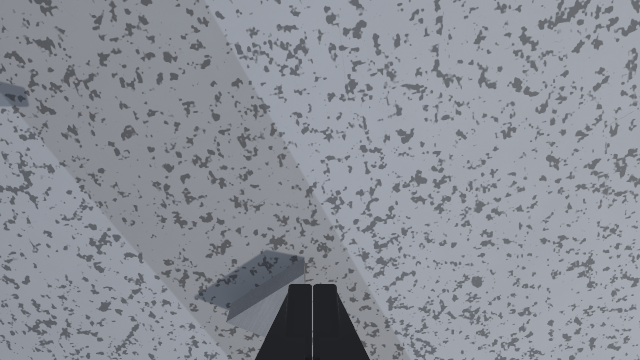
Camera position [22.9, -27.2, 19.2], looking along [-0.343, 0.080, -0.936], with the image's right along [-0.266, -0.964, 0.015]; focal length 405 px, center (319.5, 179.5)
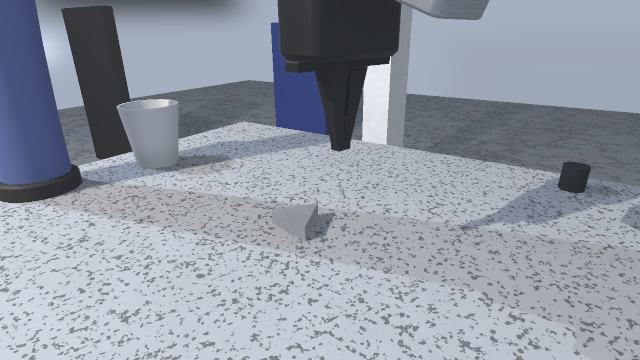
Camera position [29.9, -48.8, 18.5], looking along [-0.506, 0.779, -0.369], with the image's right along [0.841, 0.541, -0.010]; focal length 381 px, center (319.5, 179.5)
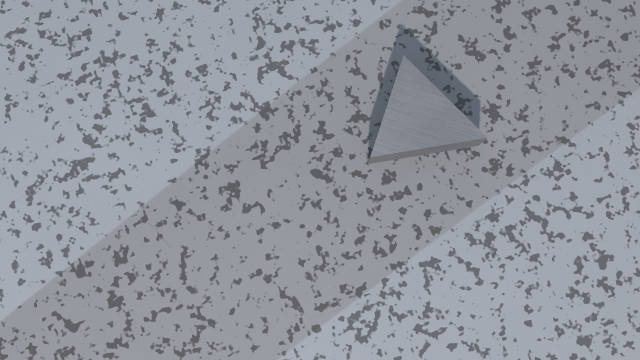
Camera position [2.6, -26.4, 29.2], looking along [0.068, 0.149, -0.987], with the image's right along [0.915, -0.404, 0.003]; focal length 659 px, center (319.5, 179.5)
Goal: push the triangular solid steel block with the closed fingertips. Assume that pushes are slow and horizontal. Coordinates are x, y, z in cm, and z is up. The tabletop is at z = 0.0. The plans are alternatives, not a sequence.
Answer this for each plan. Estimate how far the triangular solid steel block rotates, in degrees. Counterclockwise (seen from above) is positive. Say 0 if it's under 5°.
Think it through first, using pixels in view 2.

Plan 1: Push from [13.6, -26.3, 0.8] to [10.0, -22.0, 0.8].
Center of mass: [298, 219]
Path: [303, 254] to [298, 223]
The line of the push goes through the center of mass.
The fingertip meets that side 54° from head-on, so it slides along it, and the force ends up right of the center of mass.
That turns it counterclockwise.
Answer: 29

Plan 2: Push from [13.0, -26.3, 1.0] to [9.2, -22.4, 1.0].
Center of mass: [298, 219]
Path: [298, 250] to [290, 221]
Looking along the push, its line passes 0.9 cm left of the center of mass.
The fingertip meets that side 59° from head-on, so it slides along it, and the force ends up near the center of mass.
Answer: 0

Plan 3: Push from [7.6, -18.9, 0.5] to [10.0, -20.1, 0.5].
Center of mass: [298, 219]
Path: [297, 208] to [309, 218]
Looking along the push, its line passes 1.4 cm left of the center of mass.
Pushing on the left turns it clockwise.
Answer: -25

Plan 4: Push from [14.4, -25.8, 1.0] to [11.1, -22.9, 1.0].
Center of mass: [298, 219]
Path: [314, 252] to [302, 227]
The line of the push goes through the center of mass.
That leaves almost no lever to turn it.
Answer: 0

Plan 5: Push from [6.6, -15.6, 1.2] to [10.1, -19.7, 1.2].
Center of mass: [298, 219]
Path: [306, 190] to [312, 211]
Looking along the push, its line passes 1.5 cm left of the center of mass.
Pushing on the left turns it clockwise.
Answer: -23

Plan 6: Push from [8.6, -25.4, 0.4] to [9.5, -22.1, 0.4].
Center of mass: [298, 219]
Path: [265, 237] to [294, 225]
Looking along the push, its line passes 0.1 cm right of the center of mass.
That leaves almost no lever to turn it.
Answer: 0
